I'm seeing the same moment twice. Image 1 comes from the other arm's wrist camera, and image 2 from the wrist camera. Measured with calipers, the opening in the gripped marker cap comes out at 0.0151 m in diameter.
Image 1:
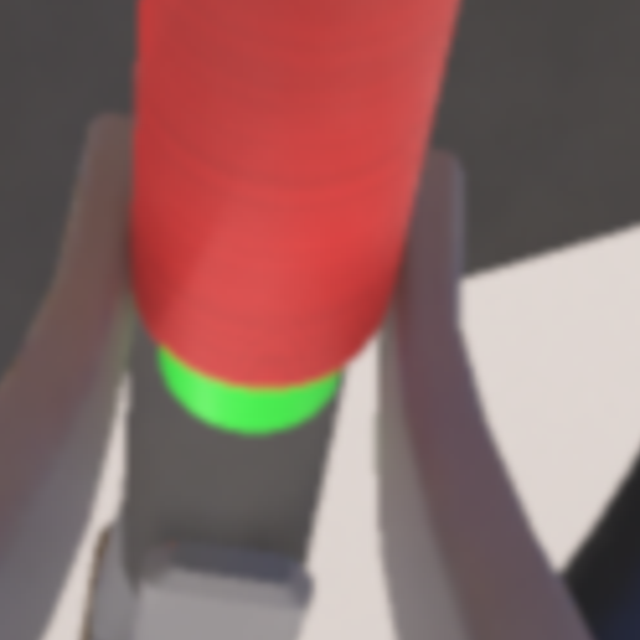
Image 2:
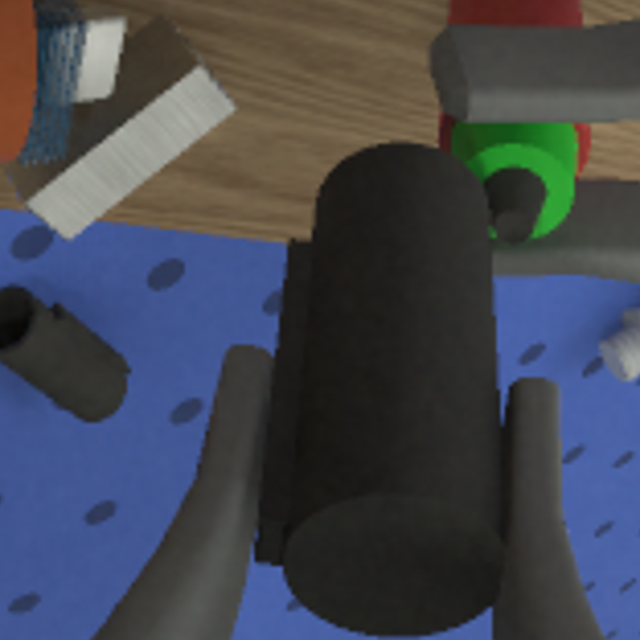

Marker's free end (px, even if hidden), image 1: x=246, y=393
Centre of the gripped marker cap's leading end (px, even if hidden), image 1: x=249, y=266
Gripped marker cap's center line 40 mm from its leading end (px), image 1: x=218, y=513
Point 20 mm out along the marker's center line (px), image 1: x=231, y=511
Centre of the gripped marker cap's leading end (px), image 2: x=402, y=212
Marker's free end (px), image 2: x=513, y=227
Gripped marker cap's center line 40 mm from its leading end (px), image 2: x=396, y=497
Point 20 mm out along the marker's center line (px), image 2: x=512, y=354
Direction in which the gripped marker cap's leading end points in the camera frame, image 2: [-0.05, -0.53, 0.85]
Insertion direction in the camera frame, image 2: [0.00, -0.53, 0.85]
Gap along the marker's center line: 0.9 mm
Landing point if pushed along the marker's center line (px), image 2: x=402, y=207
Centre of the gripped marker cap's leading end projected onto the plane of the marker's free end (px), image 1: x=249, y=260
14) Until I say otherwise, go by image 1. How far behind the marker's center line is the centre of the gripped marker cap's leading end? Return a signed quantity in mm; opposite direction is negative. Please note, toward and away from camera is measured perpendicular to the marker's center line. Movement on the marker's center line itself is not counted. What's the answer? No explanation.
11.8
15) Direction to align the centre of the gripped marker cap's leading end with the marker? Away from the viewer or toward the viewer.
Toward
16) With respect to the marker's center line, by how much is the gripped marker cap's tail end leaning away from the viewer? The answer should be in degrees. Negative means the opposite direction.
-2.8
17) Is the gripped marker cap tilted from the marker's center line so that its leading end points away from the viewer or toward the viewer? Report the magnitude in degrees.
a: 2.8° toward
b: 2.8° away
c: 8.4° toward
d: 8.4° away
b
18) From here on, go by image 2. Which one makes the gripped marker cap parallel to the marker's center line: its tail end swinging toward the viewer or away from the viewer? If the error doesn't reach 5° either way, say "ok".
ok
